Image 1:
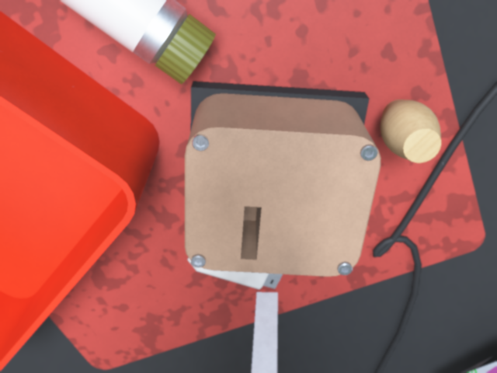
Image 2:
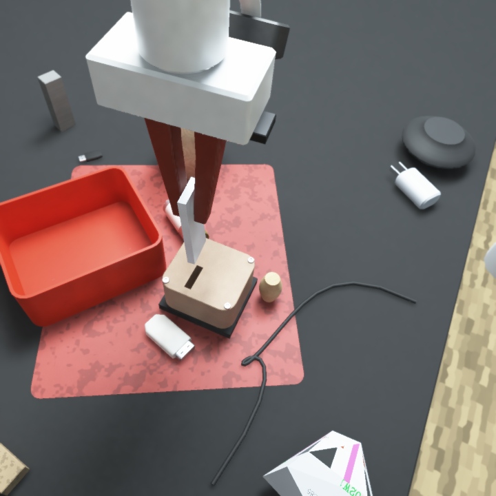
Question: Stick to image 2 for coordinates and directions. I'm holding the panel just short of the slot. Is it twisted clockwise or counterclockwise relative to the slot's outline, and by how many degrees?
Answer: Counterclockwise, 5 degrees.

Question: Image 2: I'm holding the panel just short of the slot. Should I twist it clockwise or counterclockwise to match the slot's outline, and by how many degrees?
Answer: Clockwise, 5 degrees.

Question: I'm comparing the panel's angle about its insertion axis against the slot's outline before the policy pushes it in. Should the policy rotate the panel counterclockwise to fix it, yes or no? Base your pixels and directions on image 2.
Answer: No.

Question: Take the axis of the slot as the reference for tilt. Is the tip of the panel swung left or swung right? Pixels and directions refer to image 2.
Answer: It's swung right.

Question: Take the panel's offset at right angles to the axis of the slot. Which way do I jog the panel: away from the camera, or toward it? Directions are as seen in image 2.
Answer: away

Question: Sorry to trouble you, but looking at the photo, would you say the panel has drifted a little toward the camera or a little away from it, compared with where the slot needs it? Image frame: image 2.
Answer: toward

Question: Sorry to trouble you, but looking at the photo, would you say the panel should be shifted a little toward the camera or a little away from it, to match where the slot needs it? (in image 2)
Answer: away

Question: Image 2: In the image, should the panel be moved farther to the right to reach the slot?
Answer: No

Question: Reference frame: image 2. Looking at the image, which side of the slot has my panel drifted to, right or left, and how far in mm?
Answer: Right, 3.6 mm

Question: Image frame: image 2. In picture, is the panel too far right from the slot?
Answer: Yes

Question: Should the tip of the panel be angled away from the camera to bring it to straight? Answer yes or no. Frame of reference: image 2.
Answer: yes
